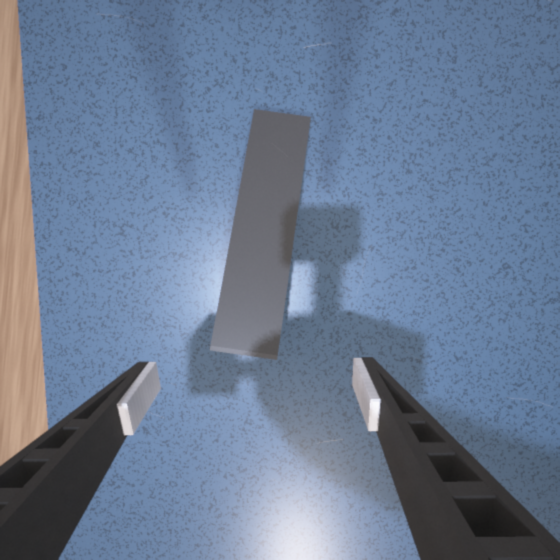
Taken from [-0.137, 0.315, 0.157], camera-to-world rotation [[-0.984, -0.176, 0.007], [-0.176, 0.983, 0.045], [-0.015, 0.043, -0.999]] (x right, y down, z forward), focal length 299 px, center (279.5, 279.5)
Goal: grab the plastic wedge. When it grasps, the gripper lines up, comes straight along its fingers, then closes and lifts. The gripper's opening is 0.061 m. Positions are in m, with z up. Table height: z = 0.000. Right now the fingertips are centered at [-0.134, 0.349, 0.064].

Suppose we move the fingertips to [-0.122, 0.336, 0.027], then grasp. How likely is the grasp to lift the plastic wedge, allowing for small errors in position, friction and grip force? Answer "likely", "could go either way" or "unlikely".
could go either way
